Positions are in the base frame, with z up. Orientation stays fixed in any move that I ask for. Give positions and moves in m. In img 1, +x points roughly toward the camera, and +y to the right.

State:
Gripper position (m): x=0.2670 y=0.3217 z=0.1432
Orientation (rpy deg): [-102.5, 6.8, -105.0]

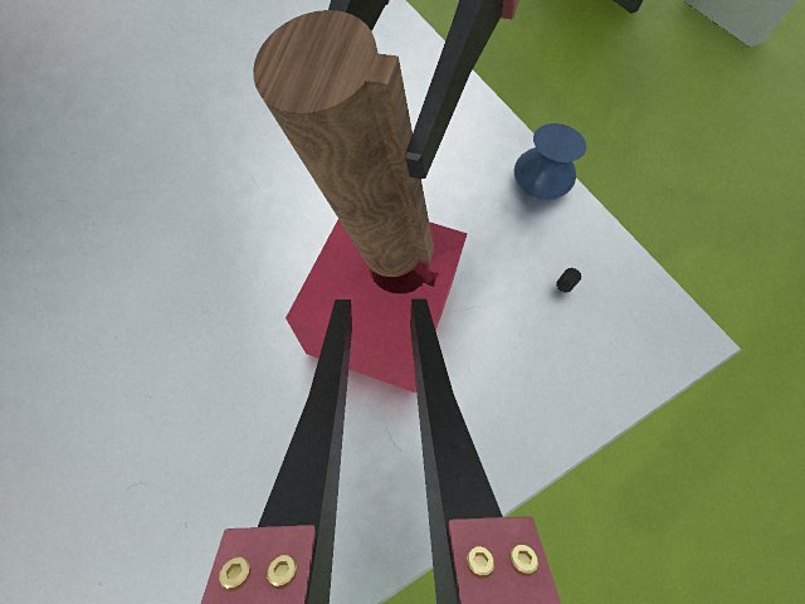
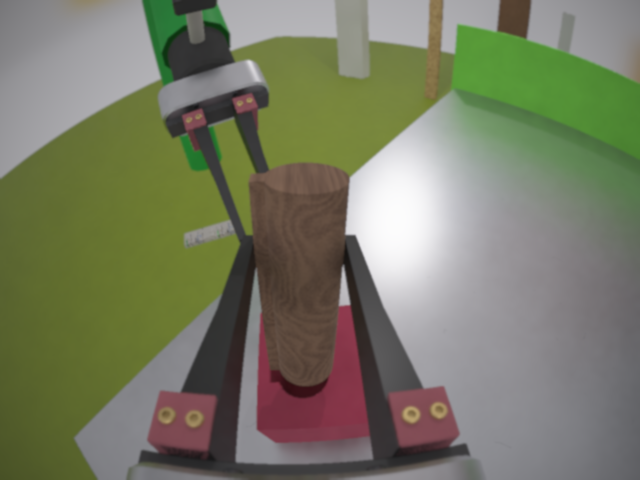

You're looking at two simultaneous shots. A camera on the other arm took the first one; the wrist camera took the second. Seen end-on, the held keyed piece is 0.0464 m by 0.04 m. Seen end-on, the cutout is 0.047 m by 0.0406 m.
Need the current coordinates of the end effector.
x=0.2670 y=0.3217 z=0.1432
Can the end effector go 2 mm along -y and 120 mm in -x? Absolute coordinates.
x=0.1470 y=0.3197 z=0.1432
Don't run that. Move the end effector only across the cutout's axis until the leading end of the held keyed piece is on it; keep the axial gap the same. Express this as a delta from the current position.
x=0.0010 y=0.0047 z=0.0000
